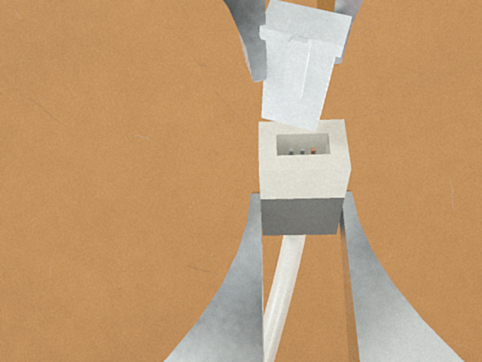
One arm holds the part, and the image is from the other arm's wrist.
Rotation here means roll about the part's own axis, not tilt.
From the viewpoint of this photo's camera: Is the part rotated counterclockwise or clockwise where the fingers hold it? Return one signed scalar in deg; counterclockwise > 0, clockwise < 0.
-31
